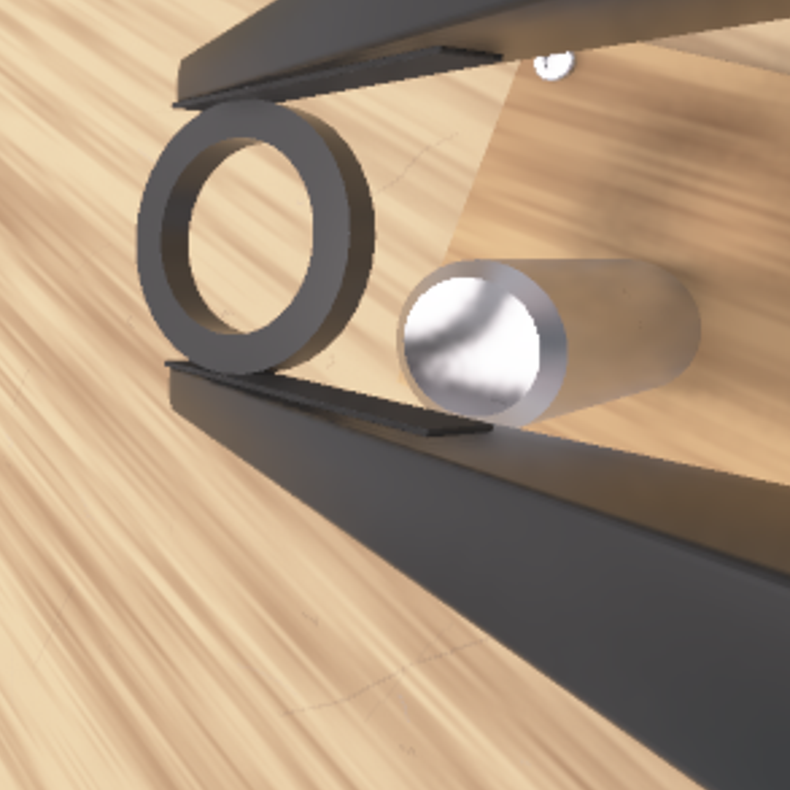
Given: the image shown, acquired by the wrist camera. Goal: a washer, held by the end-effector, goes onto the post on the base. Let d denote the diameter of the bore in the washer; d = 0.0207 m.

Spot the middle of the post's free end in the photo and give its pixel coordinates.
(468, 347)
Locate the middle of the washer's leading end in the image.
(259, 238)
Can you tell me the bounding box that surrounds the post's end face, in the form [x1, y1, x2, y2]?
[403, 278, 539, 416]
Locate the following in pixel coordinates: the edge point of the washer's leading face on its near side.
(377, 225)
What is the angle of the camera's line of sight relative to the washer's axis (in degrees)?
39
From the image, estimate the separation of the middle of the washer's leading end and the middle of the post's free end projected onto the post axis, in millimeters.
16.7
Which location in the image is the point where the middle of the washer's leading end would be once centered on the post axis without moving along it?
(389, 358)
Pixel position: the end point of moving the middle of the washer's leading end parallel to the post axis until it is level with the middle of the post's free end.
(342, 240)
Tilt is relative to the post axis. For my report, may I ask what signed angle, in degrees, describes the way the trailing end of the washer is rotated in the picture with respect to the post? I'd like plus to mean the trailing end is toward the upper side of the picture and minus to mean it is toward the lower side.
+3°
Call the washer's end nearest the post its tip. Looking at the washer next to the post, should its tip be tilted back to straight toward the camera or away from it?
Its tip should be tilted back away from the camera.
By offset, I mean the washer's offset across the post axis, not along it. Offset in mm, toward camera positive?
-14.4 mm
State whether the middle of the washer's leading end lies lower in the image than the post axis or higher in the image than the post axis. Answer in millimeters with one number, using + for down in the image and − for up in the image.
-12.8
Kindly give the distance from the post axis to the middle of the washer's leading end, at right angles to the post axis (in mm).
19.2
